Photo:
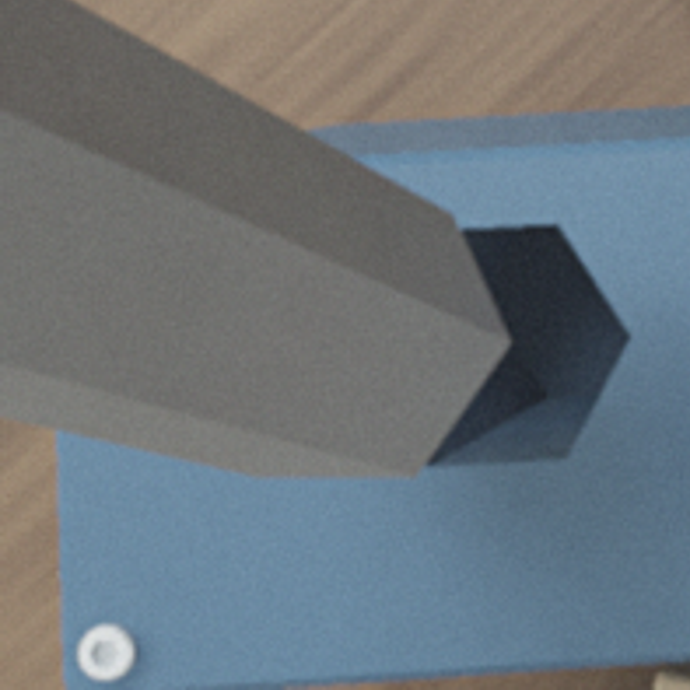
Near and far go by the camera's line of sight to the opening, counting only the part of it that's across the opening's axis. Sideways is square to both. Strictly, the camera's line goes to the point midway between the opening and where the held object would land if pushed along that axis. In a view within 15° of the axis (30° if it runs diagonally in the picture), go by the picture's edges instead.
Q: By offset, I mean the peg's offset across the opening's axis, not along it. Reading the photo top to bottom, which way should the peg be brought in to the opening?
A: Toward the bottom
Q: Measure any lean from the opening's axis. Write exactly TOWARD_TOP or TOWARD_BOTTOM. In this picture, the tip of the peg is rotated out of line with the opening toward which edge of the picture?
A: TOWARD_BOTTOM
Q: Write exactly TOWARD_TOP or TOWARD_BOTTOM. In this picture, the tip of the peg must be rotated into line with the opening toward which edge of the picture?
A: TOWARD_TOP
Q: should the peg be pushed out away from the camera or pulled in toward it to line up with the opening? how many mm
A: pulled in toward the camera, 0.7 mm
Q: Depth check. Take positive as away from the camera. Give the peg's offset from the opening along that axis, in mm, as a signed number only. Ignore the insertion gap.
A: +0.7
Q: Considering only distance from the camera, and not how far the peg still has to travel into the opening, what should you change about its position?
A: Move it closer to the camera
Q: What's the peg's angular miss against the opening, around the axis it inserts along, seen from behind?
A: 3 degrees clockwise
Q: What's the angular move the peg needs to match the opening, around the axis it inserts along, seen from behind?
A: 3 degrees counterclockwise
